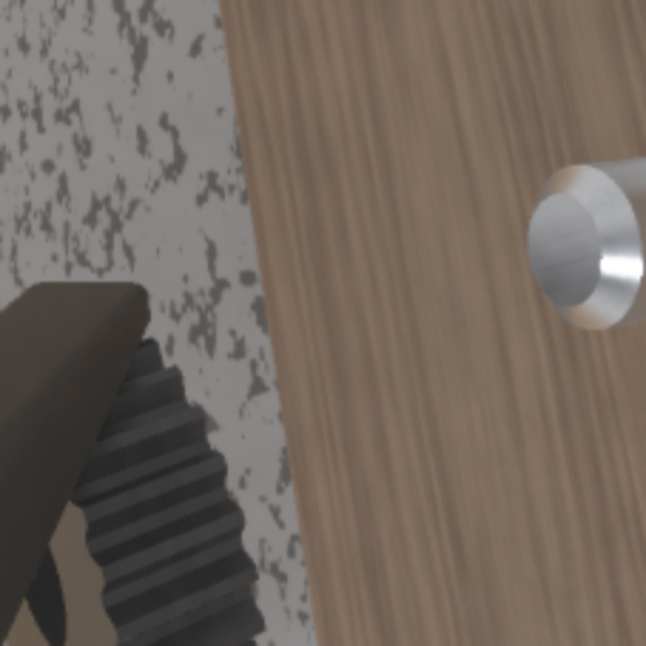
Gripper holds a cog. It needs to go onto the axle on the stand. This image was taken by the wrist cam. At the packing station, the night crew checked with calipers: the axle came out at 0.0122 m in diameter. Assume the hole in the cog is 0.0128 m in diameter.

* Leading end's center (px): (167, 519)
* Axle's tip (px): (564, 250)
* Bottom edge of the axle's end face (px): (575, 305)
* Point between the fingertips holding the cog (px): (111, 496)
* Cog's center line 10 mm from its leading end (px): (56, 564)
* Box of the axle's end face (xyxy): [527, 194, 602, 306]
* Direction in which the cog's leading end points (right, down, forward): [0.79, -0.17, 0.58]
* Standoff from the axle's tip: 11.6 mm
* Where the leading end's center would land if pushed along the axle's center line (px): (281, 490)
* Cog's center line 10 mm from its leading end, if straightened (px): (58, 546)
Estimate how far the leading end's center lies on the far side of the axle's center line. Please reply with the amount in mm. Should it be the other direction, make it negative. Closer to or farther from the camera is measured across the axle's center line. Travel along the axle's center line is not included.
+45.5
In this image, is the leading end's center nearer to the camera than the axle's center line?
No
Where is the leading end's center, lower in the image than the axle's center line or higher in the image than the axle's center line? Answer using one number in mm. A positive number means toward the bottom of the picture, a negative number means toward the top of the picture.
+14.1
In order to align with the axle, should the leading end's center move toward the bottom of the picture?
No
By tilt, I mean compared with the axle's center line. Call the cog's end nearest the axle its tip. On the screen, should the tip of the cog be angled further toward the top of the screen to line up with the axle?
No
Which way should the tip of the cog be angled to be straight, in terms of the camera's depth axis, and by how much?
Away from the camera, 7°
